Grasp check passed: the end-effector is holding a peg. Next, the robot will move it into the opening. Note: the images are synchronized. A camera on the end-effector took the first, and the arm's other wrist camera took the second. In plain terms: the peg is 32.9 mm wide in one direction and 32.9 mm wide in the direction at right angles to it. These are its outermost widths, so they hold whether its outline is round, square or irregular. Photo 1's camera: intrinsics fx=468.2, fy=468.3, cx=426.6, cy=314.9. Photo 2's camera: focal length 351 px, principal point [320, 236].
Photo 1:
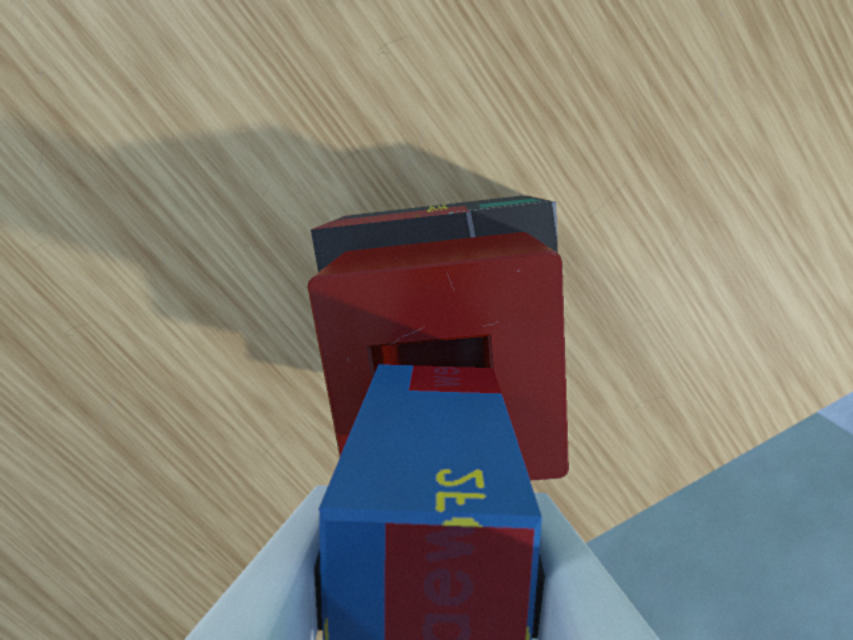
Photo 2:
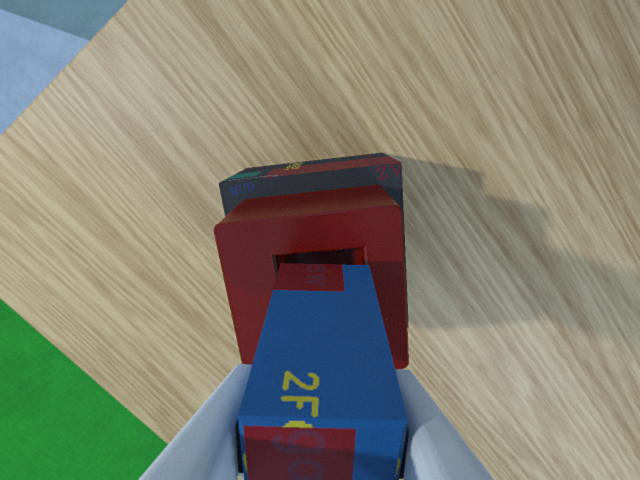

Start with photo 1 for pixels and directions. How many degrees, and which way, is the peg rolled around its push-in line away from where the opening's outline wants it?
7.6° clockwise.
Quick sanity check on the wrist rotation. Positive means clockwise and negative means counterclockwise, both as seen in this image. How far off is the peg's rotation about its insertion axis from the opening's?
7.6°
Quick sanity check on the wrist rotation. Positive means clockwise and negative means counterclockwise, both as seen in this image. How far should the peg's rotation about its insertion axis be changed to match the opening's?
-7.6°
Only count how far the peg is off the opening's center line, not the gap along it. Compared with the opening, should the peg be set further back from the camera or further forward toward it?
Further forward
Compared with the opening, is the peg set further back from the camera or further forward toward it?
Further back
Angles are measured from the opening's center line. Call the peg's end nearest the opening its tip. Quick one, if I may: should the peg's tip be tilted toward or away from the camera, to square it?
Toward
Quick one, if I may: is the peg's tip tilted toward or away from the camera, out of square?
Away
